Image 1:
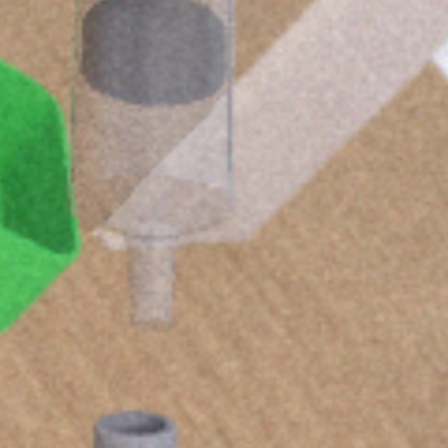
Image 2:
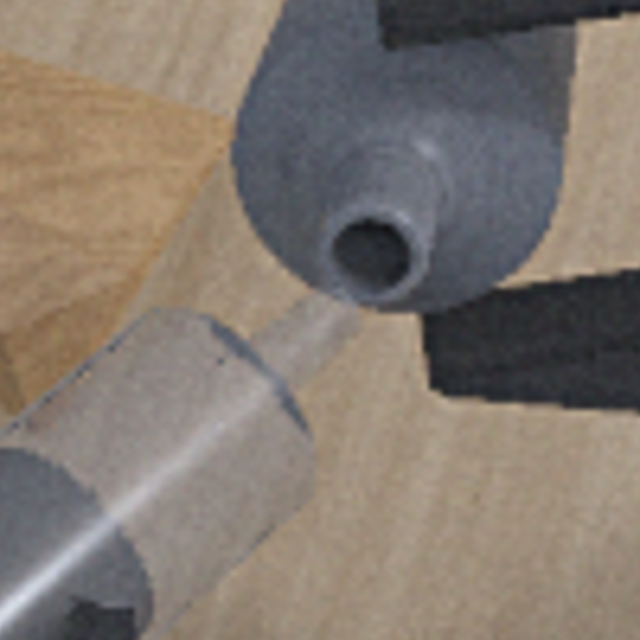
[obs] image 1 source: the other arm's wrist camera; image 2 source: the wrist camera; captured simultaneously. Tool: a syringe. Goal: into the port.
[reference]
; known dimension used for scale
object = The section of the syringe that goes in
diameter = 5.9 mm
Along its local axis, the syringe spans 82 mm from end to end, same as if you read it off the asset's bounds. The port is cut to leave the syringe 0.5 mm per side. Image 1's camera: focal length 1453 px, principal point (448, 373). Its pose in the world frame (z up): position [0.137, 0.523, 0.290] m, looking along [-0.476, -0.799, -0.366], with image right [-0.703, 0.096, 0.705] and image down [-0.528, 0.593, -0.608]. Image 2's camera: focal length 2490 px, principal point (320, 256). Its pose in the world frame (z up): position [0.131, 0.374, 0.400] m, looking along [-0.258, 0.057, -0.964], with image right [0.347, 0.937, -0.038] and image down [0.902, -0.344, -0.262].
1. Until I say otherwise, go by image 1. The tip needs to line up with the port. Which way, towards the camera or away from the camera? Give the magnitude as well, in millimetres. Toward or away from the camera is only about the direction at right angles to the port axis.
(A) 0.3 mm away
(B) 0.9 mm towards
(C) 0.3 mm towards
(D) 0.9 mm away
B

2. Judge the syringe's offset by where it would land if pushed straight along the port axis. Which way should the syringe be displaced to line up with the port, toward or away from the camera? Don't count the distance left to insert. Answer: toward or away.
toward

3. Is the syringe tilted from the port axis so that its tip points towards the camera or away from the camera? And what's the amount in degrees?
towards, 34°

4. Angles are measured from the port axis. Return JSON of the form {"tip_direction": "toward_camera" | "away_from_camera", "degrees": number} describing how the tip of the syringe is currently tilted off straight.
{"tip_direction": "toward_camera", "degrees": 34}

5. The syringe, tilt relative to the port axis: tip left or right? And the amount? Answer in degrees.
right, 2°

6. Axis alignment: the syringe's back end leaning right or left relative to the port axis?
left
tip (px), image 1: (150, 325)
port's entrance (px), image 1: (136, 423)
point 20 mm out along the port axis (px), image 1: (144, 254)
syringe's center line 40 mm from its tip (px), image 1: (154, 11)
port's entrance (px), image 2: (370, 256)
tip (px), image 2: (338, 309)
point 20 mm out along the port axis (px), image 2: (341, 367)
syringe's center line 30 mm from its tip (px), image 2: (80, 531)
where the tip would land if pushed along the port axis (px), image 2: (356, 248)
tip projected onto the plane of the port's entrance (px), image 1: (145, 421)

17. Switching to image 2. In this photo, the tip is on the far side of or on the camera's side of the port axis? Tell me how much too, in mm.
camera's side, 0.4 mm

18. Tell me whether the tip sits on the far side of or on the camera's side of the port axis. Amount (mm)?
camera's side, 0.4 mm
